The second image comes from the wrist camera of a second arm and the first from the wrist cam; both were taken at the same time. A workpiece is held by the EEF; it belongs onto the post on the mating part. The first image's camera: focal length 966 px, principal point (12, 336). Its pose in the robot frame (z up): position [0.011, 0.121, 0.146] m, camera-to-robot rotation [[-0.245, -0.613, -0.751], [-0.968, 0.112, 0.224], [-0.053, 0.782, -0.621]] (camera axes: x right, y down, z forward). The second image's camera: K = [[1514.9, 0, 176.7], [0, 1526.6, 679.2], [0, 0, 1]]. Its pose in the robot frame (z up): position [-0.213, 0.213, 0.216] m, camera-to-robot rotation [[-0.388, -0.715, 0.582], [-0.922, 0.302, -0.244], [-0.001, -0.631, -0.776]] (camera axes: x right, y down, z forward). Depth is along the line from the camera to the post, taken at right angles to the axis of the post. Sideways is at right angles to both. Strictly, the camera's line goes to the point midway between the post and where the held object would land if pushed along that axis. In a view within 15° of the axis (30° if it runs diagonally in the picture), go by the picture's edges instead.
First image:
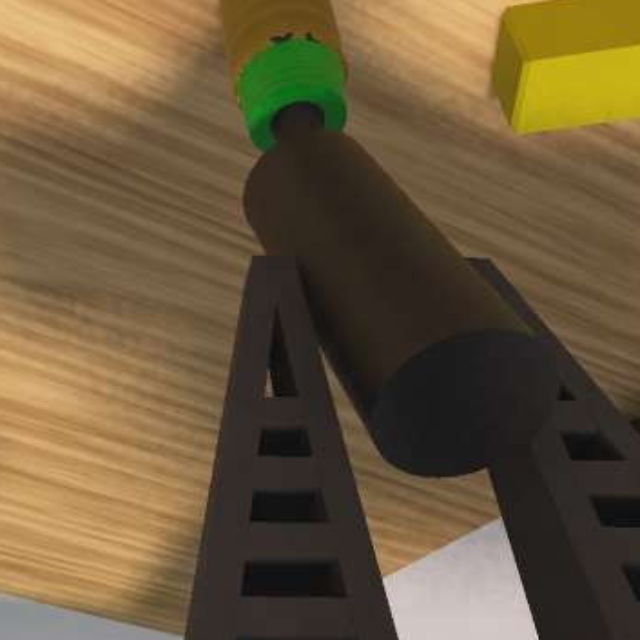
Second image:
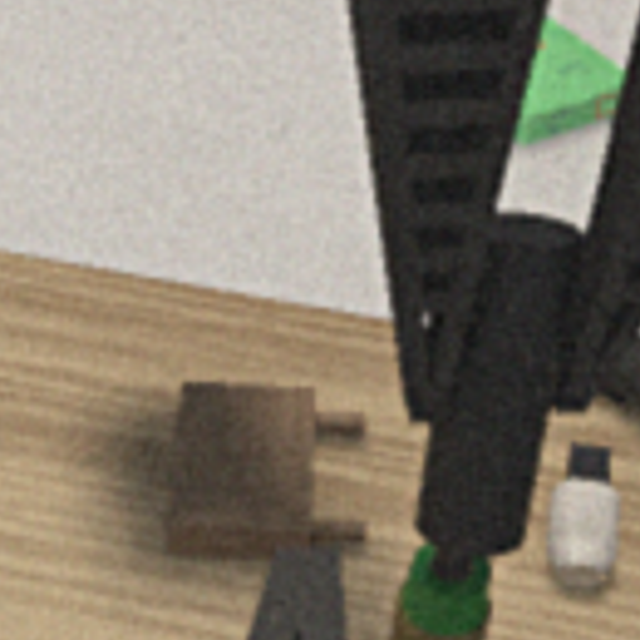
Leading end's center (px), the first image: (307, 190)
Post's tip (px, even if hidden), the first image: (302, 150)
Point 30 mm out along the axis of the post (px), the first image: (339, 329)
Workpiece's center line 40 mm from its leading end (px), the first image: (437, 369)
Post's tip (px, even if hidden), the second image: (456, 541)
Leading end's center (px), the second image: (469, 532)
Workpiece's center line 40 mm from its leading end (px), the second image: (514, 270)
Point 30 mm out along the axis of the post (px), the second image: (487, 390)
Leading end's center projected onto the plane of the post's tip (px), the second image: (464, 554)
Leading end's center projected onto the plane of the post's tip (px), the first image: (302, 166)
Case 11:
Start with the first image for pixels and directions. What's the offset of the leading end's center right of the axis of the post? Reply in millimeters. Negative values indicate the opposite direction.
0
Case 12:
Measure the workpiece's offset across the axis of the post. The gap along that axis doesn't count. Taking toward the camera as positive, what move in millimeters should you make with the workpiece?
3 mm
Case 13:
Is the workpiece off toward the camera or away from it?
away
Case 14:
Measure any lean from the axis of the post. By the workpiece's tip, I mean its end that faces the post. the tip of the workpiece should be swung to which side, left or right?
right
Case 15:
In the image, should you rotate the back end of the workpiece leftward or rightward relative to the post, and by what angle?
Leftward, 12.1°
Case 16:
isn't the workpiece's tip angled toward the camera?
no
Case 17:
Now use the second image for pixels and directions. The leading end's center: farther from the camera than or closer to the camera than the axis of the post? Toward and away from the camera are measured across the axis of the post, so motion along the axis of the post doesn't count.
Closer
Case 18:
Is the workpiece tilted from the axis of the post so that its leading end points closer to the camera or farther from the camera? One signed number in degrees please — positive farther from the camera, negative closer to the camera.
-19.1
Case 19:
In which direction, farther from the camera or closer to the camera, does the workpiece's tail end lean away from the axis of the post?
Farther
